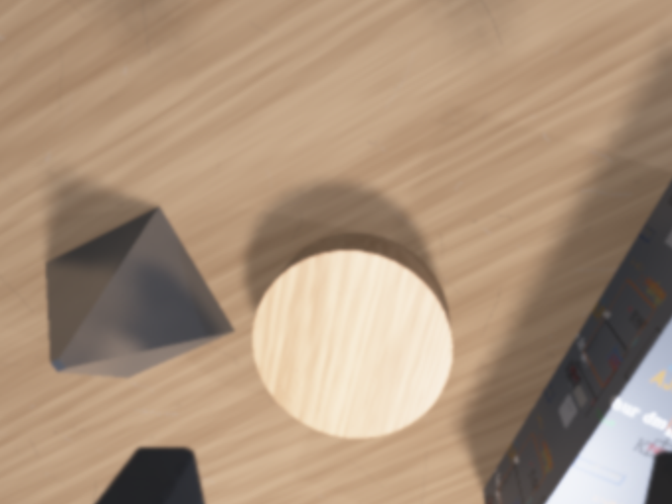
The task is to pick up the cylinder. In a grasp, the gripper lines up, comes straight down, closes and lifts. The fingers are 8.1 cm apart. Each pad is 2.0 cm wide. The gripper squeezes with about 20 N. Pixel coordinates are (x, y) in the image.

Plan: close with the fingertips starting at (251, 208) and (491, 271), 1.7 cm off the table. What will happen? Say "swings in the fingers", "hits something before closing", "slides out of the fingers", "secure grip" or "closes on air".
slides out of the fingers
